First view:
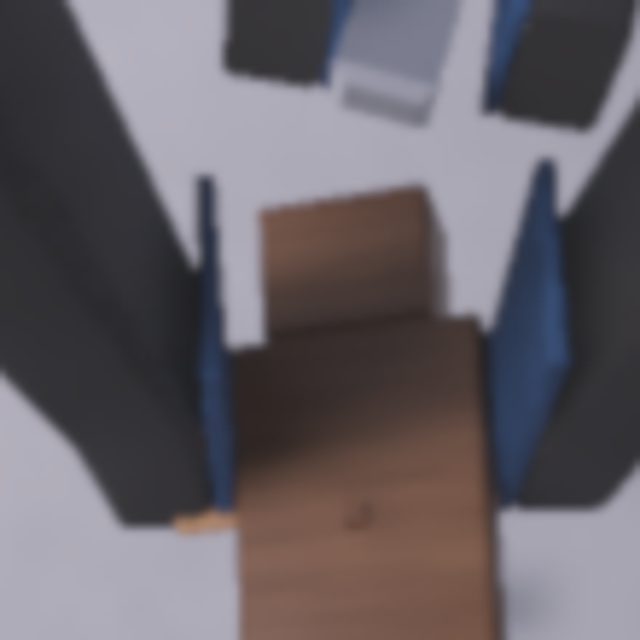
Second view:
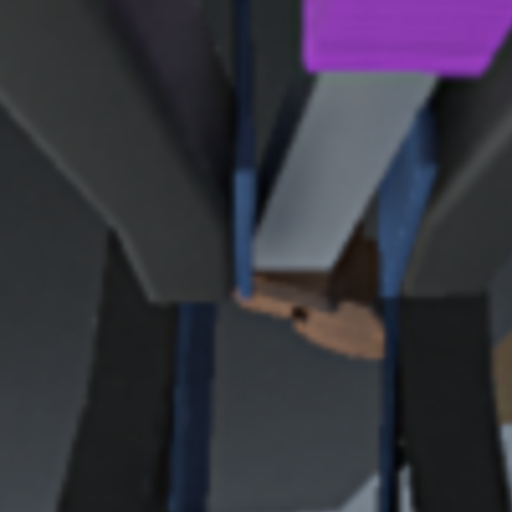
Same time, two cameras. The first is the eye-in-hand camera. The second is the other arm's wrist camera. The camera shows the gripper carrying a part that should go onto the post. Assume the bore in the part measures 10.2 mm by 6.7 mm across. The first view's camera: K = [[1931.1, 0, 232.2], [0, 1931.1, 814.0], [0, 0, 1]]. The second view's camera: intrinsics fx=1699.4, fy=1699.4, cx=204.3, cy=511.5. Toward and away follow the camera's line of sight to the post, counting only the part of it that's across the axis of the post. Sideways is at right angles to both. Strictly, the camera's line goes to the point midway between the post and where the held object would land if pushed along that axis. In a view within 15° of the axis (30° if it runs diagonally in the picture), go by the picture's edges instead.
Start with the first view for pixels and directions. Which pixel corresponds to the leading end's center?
[353, 222]

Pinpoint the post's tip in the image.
[379, 105]

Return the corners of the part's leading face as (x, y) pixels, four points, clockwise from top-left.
[254, 207], [425, 179], [448, 236], [287, 261]

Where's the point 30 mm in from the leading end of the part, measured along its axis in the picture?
[368, 529]

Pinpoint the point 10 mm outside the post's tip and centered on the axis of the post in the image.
[353, 197]

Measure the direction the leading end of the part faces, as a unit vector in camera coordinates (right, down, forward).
[-0.04, -0.99, 0.14]

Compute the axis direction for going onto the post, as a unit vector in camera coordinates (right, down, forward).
[0.26, -0.93, 0.25]

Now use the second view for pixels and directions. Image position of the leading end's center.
[275, 231]

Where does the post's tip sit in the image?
[284, 244]

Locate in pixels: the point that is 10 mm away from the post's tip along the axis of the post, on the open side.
[272, 271]

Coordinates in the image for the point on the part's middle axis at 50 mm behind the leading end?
[329, 306]

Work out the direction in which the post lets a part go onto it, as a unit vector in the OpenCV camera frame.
[0.10, -0.17, -0.98]

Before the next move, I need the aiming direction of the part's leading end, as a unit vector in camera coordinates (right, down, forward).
[-0.20, -0.06, -0.98]

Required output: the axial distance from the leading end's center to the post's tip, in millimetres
9.4 mm

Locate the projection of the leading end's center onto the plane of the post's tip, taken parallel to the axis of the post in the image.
[287, 203]

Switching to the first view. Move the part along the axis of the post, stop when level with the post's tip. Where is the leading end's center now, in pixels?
[377, 137]

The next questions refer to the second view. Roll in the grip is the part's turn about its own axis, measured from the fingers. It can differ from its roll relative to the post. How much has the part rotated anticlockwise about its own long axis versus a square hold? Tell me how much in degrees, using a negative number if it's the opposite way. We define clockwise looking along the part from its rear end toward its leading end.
14

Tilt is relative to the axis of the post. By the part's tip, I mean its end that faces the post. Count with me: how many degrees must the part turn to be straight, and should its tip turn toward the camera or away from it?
13 degrees, away from the camera.

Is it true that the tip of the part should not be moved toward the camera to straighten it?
Yes

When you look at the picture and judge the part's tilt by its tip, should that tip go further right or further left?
The tip should go further right.

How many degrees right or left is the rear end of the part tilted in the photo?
13° right.

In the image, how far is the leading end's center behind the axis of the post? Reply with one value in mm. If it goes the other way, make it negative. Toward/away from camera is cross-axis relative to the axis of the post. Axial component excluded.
4.7

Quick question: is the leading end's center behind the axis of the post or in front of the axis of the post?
Behind

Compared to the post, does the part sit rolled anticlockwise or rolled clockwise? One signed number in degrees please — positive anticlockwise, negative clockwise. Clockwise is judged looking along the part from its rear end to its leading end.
19

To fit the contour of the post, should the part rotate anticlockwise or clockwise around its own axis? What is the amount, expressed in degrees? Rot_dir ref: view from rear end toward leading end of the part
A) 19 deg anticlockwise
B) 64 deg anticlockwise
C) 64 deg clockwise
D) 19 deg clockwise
D

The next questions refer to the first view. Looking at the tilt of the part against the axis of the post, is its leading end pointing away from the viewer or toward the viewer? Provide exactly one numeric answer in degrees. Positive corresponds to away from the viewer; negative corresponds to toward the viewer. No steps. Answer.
-5
